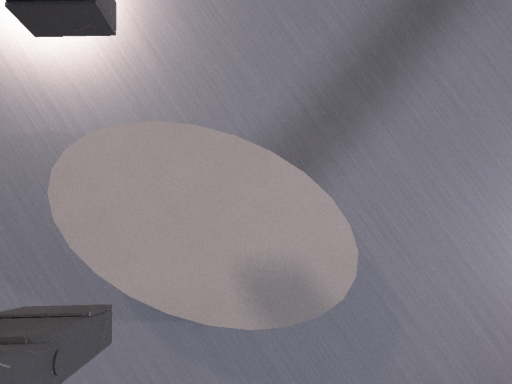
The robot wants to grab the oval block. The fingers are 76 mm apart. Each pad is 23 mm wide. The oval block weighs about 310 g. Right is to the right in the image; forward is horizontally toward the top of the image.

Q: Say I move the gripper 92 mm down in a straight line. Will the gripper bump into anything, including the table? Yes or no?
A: Yes
